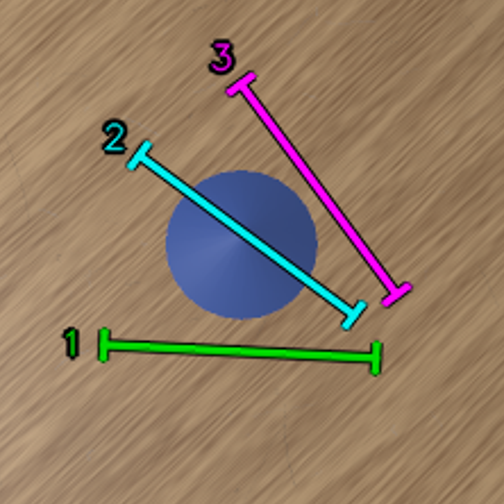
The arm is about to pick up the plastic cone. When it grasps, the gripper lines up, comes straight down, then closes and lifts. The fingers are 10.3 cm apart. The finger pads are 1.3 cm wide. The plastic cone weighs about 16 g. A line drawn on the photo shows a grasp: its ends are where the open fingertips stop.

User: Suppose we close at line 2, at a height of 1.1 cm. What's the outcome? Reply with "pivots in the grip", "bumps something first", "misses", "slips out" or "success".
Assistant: slips out
